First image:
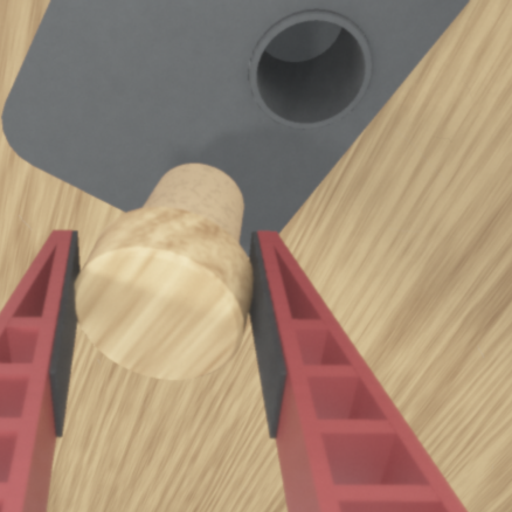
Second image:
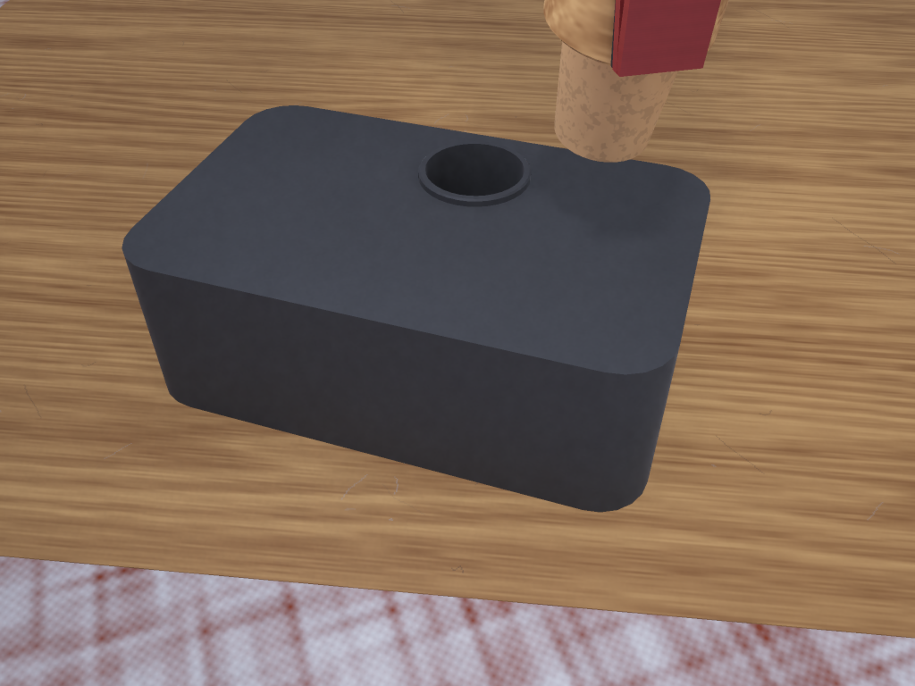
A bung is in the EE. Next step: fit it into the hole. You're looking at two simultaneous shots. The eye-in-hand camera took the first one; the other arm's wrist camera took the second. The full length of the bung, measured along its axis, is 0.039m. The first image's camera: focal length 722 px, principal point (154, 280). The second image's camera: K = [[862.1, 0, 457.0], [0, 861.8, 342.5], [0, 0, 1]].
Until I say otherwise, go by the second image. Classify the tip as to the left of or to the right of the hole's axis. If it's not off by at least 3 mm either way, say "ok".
Right

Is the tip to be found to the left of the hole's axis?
No

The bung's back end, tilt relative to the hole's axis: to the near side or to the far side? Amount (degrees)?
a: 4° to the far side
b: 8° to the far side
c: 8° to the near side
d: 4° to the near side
c

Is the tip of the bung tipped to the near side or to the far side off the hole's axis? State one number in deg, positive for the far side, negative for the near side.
8

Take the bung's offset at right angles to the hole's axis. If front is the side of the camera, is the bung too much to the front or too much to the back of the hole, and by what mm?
Too much to the front, 16 mm.

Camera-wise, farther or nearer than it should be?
Nearer

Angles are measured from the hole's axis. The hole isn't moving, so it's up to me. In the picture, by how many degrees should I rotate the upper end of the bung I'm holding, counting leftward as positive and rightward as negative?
5°

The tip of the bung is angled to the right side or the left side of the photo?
It is angled to the left side.
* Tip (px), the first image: (199, 202)
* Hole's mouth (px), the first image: (310, 74)
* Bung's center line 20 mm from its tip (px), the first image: (178, 258)
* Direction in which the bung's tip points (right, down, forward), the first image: [0.25, -0.63, 0.74]
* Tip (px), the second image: (601, 131)
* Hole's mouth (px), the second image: (474, 168)
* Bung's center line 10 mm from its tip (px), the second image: (611, 90)
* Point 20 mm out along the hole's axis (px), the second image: (475, 90)
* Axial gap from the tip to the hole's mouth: 20 mm
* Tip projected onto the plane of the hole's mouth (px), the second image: (591, 212)
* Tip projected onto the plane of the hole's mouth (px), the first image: (202, 158)

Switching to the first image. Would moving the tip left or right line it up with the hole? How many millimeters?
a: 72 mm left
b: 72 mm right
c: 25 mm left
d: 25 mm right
d

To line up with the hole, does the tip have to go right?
Yes
